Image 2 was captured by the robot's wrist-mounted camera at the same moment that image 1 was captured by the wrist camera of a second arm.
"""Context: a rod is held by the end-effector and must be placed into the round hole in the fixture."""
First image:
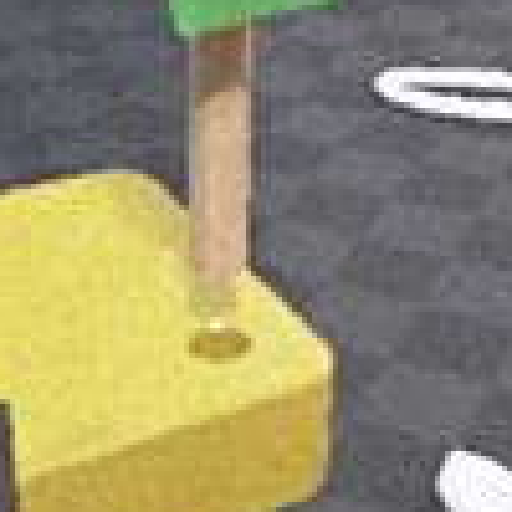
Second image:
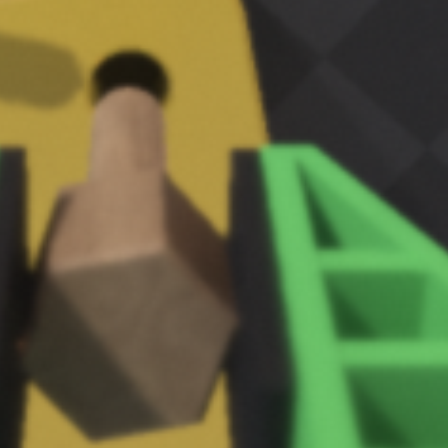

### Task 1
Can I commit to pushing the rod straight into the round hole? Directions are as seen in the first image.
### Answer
Yes. It's lined up and straight, so slide it straight in.
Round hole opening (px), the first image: (218, 341)
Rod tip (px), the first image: (218, 267)
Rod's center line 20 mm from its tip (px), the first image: (219, 116)
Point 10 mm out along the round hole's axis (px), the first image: (218, 272)
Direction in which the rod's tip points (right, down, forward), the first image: [-0.06, 0.86, 0.51]
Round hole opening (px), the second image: (129, 91)
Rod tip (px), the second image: (128, 122)
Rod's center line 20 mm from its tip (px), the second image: (128, 193)
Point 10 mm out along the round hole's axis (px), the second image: (128, 120)
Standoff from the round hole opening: 10.7 mm
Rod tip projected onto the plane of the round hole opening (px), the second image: (129, 91)
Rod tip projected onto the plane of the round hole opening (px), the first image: (218, 341)
